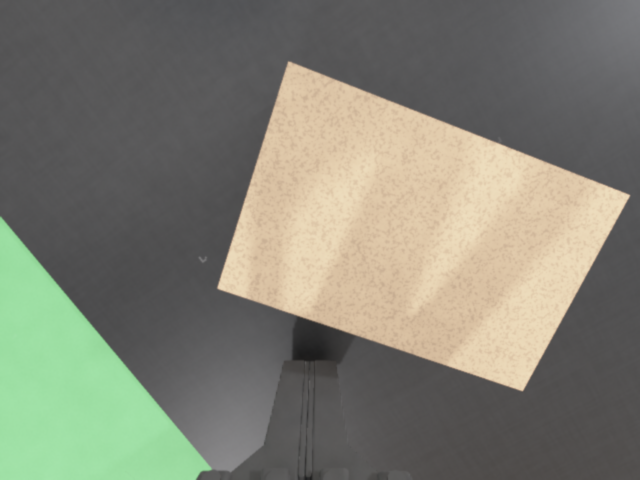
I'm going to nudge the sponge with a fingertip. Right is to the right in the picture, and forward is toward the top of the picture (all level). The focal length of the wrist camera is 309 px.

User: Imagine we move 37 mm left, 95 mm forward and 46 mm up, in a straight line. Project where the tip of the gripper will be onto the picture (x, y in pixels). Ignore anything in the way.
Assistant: (70, 27)

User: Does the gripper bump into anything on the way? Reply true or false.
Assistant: true
